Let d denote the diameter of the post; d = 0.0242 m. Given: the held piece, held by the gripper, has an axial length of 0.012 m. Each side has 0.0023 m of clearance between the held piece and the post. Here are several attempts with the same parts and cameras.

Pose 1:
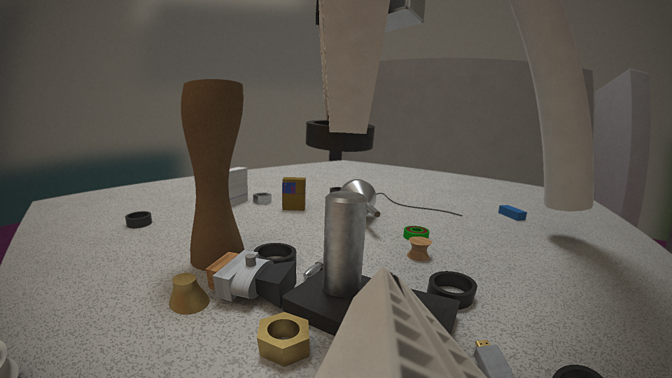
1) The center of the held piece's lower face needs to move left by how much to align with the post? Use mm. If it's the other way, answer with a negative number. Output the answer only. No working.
-5.4
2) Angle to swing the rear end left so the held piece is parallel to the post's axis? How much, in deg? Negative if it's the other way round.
1
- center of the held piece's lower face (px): [339, 144]

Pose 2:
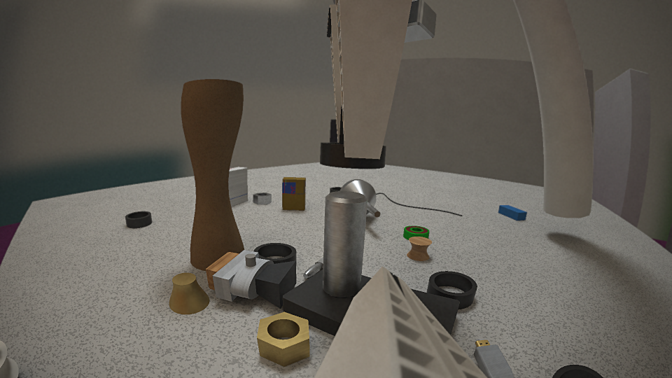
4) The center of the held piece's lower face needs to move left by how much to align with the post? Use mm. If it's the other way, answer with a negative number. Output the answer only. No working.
2.3
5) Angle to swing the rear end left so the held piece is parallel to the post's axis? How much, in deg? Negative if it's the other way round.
0
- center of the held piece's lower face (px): [352, 164]

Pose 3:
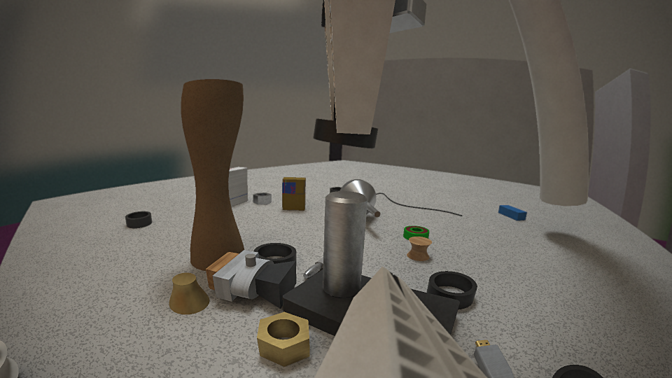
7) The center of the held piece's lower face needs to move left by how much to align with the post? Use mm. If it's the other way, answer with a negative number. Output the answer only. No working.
-3.0
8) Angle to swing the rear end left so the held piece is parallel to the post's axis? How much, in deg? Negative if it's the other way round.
6
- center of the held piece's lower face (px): [343, 143]

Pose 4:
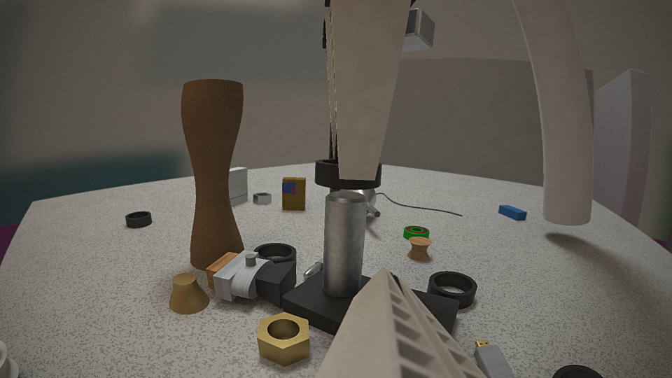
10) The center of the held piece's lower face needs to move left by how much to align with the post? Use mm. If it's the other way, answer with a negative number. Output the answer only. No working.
0.2
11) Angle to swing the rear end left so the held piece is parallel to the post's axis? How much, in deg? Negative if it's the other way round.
0
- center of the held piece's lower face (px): [347, 183]

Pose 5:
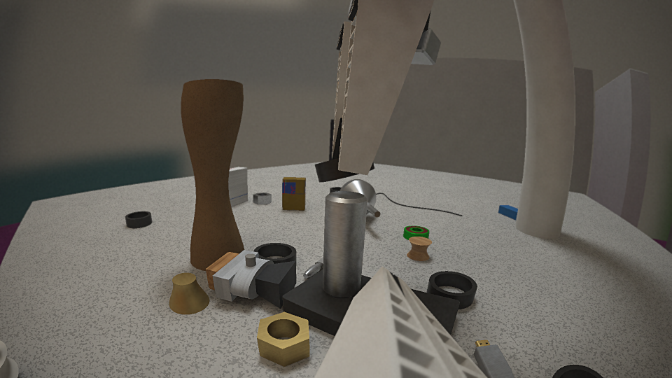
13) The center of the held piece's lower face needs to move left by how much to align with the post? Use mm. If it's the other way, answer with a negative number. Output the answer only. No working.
-0.4
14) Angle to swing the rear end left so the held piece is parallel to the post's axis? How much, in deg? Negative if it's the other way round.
-17
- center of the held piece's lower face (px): [346, 175]

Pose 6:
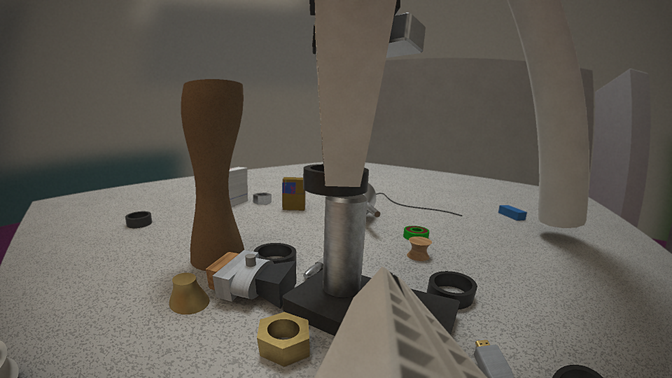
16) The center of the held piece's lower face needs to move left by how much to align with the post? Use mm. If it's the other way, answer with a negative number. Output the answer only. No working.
-6.5
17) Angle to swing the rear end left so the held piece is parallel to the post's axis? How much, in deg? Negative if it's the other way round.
0
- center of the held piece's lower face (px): [335, 188]
